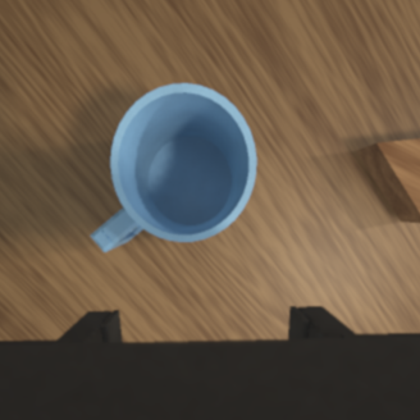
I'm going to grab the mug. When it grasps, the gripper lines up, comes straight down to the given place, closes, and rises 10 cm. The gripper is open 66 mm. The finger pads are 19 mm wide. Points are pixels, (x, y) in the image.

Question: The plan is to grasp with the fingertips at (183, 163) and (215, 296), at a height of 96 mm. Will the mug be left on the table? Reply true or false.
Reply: true
